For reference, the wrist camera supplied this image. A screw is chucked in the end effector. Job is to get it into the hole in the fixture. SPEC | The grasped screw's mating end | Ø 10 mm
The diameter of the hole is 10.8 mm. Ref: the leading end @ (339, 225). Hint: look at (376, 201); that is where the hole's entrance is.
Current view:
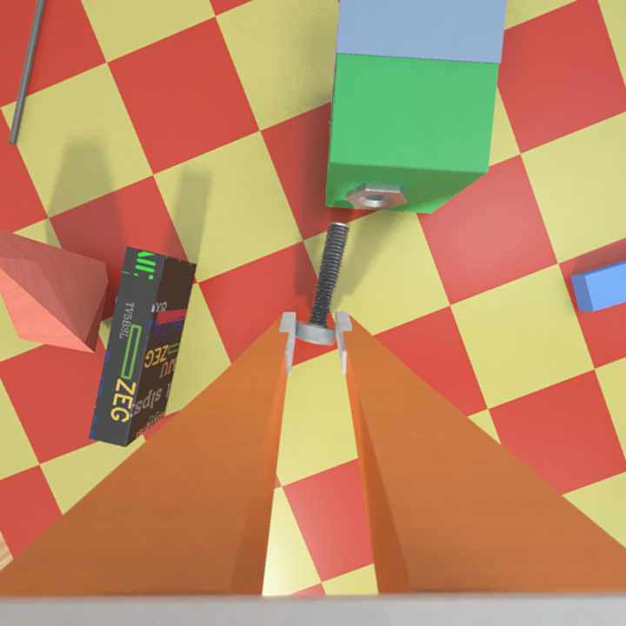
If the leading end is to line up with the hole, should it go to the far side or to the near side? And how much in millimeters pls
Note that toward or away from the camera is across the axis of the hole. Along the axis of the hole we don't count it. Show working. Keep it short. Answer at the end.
Leading end at (339, 225), hole at (376, 201)
Gap along the axis ≈ 9.6 mm
Pushed straight in, it lands at (340, 203)
Its miss has a component of 3.5 px to the far side
Scale that way ≈ 0.78 px/mm
Offset = 3.5 / 0.78 = 4.5 mm
=> Near side, 4.5 mm
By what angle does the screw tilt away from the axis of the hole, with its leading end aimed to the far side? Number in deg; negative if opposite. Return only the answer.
2
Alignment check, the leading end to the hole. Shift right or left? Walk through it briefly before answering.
Leading end at (339, 225), hole at (376, 201)
Gap along the axis ≈ 9.6 mm
Pushed straight in, it lands at (340, 203)
Its miss has a component of 35.2 px left
Scale that way ≈ 2.32 px/mm
Offset = 35.2 / 2.32 = 15.2 mm
=> Right
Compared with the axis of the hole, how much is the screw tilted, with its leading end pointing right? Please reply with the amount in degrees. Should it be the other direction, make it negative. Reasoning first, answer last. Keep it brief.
Leading end at (339, 225)
50 mm back along its center line: (315, 334)
If it were straight, that would be at (331, 336)
The difference has a component of 15.7 px left
At about 2.18 px/mm, that's 15.7 / 2.18 = 7.2 mm
Its back end leans asin(7.2 / 50) = 8° that way, so its leading end points right
=> 8
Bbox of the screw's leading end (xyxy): [328, 221, 349, 229]
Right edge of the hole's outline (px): (389, 201)
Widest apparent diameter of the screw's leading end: 21 px
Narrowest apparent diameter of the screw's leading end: 6 px
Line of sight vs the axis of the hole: 71 degrees
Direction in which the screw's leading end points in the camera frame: [0.21, -0.98, -0.04]
